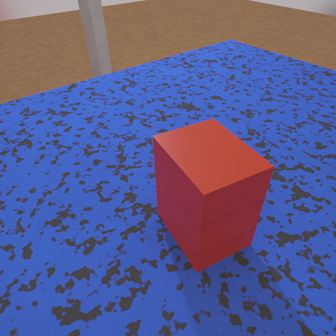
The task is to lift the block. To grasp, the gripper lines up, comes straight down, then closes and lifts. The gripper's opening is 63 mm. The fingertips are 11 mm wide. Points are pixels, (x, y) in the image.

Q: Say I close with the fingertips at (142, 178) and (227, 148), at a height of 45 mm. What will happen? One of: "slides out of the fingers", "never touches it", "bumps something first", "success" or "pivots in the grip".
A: success
